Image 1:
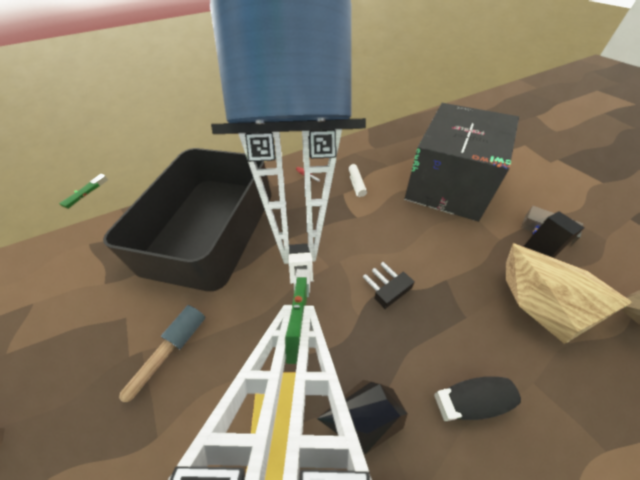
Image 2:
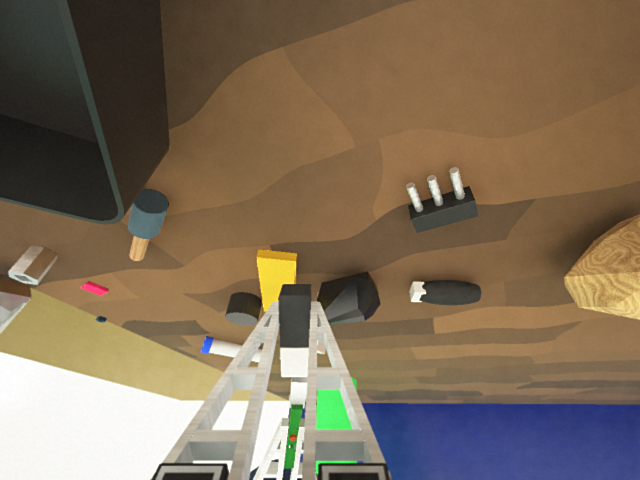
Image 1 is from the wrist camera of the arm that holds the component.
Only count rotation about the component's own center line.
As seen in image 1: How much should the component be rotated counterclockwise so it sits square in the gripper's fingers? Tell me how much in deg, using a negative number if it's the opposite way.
0

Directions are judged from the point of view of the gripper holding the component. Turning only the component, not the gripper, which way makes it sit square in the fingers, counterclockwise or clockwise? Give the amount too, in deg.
0 deg
